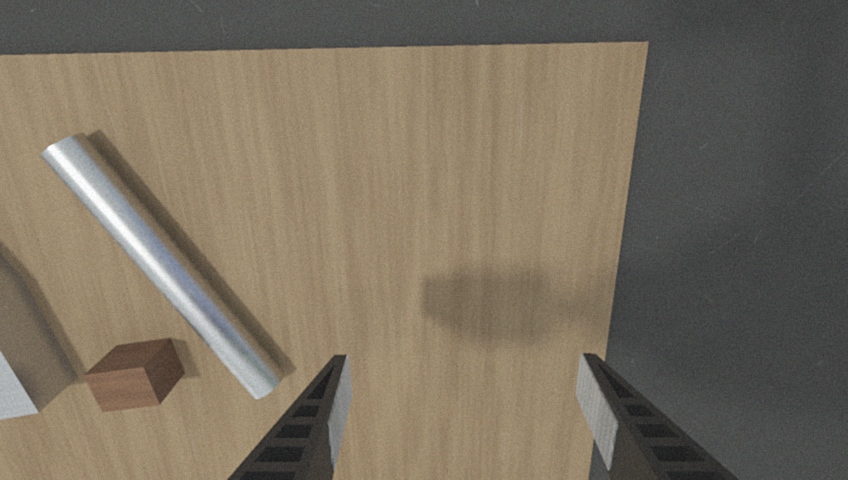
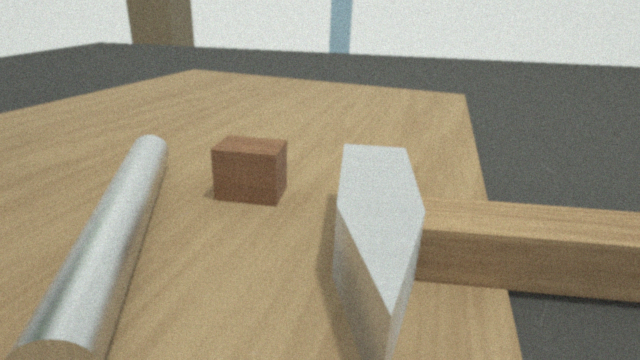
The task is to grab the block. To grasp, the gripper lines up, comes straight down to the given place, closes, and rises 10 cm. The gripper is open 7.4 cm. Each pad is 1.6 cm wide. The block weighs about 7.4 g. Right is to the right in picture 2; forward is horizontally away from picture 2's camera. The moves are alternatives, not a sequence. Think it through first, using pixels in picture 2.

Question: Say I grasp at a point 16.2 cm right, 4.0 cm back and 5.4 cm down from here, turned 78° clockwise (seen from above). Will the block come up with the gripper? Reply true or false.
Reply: Open fingertips: (248, 281) and (289, 176)
Their height above the table: 0.7 cm
Way in: a finger hits the block at (285, 143).
Answer: false

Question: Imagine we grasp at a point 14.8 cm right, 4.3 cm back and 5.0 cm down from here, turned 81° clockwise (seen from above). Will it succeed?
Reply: Open fingertips: (185, 275) and (262, 170)
Their height above the table: 1.1 cm
Way in: a finger hits the block at (244, 142).
Answer: No.

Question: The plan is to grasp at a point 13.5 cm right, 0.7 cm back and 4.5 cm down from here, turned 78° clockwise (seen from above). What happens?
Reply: Open fingertips: (183, 195) and (241, 132)
Their height above the table: 1.6 cm
Way in: clear.
The fingers overlap it by 0.7 cm from their tips.
Width at the pads: 1.9 cm
Once gripped, the pads press on it head-on.
Weight: about 7.4 g
Center of mass: (251, 169), 1.1 cm horizontally from the middle of where it's gripped
The pads can hold that.
Answer: It's held firmly, and lifts cleanly.

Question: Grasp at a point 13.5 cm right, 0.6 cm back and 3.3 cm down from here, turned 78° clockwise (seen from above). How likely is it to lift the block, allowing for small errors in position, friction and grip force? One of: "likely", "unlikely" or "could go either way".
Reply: Open fingertips: (183, 161) and (241, 109)
Their height above the table: 2.8 cm
Way in: clear.
Between the pads: nothing. They close 0.5 cm short of it.
Answer: unlikely

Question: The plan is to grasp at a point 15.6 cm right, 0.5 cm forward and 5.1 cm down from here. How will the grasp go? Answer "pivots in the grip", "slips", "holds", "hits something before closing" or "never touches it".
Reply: Open fingertips: (200, 152) and (348, 175)
Their height above the table: 1.0 cm
Way in: a finger hits the hammer at (348, 145).
Answer: hits something before closing
